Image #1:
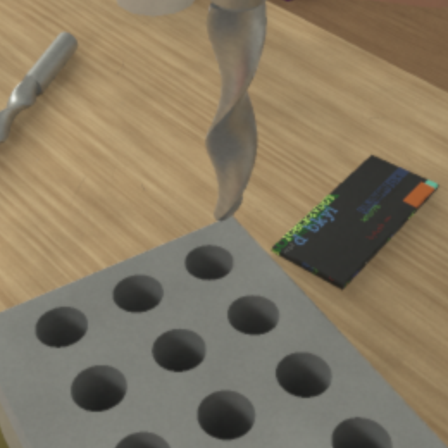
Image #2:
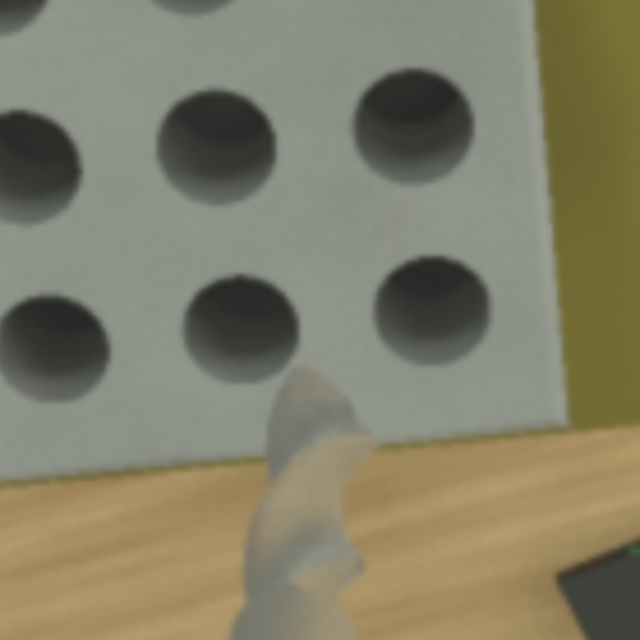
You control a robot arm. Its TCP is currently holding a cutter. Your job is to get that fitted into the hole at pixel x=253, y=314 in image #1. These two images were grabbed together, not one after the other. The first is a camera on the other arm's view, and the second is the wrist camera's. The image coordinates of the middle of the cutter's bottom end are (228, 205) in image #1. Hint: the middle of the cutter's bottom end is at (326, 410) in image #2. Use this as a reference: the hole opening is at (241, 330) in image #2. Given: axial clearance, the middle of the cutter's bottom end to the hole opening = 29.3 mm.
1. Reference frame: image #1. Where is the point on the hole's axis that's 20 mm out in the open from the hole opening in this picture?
(256, 258)

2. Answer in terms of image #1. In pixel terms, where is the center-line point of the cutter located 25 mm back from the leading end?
(232, 116)

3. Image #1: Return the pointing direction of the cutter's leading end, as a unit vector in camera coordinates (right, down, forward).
[0.00, 0.65, 0.76]

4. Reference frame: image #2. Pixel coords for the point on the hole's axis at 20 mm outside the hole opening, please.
(233, 398)

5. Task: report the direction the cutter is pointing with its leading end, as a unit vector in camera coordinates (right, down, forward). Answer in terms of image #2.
[0.06, -0.42, 0.91]

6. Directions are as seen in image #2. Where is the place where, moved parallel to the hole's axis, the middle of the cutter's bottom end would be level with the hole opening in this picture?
(329, 308)

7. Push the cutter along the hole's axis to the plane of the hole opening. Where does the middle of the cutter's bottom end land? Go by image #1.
(226, 291)

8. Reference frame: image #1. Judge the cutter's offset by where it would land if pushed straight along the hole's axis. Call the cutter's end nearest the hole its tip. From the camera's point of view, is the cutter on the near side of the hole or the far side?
The far side.

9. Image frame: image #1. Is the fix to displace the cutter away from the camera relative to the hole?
No

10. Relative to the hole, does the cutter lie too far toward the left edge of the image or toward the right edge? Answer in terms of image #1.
It lies too far toward the left edge.

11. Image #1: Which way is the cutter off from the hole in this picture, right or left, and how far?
Left, 6.9 mm

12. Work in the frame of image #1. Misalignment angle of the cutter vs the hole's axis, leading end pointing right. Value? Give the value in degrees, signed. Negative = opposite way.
-1

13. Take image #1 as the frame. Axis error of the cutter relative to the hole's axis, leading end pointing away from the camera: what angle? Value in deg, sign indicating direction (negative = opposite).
2

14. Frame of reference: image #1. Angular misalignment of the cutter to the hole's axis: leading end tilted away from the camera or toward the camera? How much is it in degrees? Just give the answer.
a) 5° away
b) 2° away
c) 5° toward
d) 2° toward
b
